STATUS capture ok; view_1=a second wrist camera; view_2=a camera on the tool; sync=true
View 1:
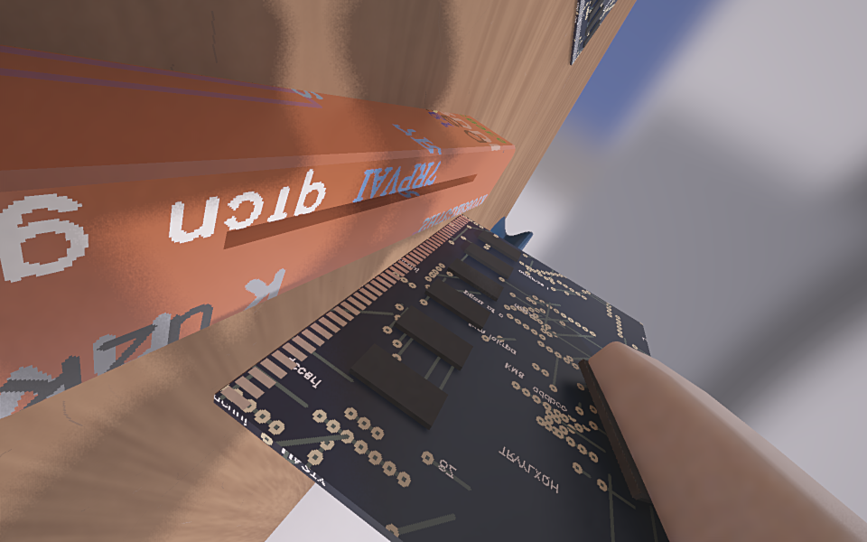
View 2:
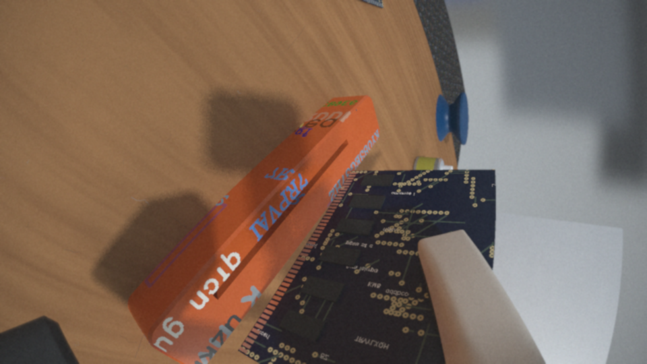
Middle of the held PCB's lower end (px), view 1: (396, 262)
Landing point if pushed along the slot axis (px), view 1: (365, 237)
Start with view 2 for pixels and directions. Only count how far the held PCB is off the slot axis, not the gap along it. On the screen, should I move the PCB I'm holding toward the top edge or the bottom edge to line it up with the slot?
top
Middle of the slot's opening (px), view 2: (293, 204)
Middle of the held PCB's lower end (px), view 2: (305, 246)
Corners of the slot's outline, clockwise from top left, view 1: (233, 230), (476, 174), (472, 181), (229, 247)
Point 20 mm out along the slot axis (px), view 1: (470, 242)
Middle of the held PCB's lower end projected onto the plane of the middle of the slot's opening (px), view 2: (287, 240)
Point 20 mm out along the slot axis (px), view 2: (333, 213)
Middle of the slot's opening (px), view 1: (407, 194)
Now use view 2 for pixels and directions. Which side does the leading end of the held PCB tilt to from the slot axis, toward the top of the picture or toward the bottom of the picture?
Down
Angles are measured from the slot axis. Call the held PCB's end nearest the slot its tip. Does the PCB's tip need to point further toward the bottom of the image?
No
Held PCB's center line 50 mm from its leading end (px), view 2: (434, 264)
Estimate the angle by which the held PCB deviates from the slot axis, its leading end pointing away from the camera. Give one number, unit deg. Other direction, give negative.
-1
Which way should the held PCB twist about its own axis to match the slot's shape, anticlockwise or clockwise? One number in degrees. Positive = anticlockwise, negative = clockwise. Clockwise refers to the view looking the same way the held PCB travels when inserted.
0
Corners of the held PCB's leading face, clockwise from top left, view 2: (349, 173), (350, 176), (243, 346), (241, 344)
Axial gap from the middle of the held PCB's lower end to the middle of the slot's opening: 9.9 mm
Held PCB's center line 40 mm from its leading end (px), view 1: (548, 360)
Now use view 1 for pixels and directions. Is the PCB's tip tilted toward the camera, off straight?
Yes.
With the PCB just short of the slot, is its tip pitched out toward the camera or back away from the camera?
Out toward the camera
